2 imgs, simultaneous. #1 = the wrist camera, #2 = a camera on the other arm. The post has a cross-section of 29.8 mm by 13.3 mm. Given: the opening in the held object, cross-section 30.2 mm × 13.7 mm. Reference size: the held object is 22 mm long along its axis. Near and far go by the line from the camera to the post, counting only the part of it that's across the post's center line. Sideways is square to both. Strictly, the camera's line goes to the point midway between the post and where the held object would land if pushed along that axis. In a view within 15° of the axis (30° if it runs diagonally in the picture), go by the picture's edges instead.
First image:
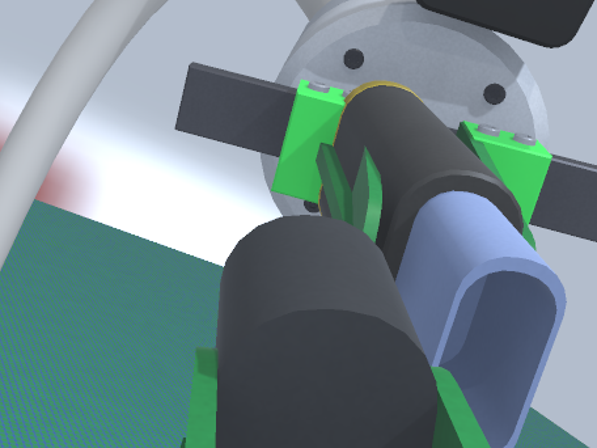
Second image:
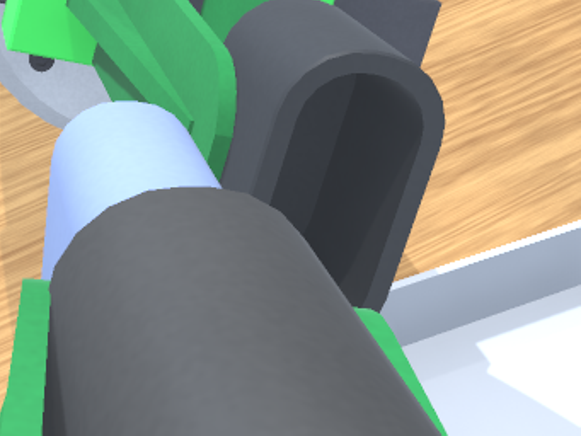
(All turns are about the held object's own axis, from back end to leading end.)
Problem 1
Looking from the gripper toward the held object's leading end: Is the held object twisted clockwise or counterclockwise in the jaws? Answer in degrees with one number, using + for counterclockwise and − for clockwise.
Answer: +1

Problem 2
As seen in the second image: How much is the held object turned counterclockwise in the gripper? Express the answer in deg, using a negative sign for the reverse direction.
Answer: -1

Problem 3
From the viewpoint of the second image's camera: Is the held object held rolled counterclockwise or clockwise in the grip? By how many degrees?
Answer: 1 deg clockwise
